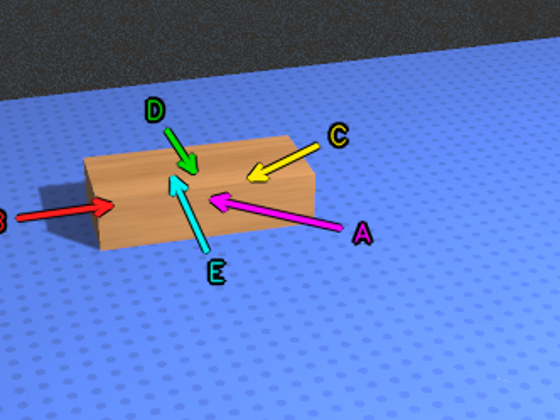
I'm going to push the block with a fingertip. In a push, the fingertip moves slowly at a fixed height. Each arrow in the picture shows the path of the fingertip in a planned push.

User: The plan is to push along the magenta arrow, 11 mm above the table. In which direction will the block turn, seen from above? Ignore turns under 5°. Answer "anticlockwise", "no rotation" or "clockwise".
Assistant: anticlockwise
